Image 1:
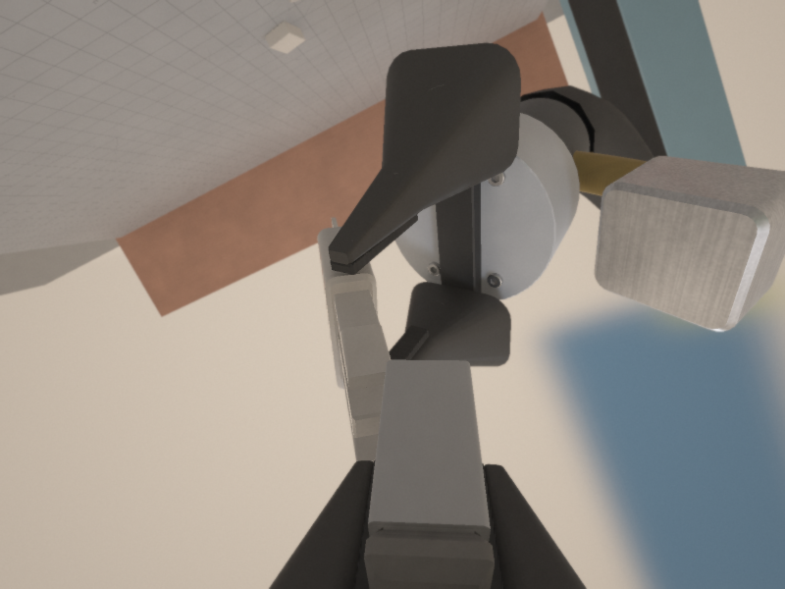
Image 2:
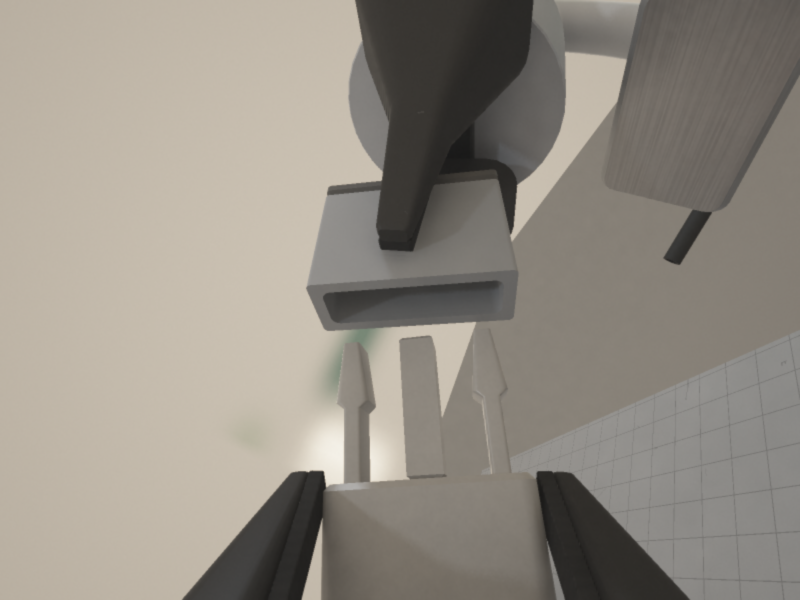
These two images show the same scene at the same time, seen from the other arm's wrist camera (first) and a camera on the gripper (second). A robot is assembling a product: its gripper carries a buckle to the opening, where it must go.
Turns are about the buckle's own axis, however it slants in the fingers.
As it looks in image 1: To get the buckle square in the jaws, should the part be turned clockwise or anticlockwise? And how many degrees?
6 degrees anticlockwise
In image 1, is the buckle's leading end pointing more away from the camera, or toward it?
Toward
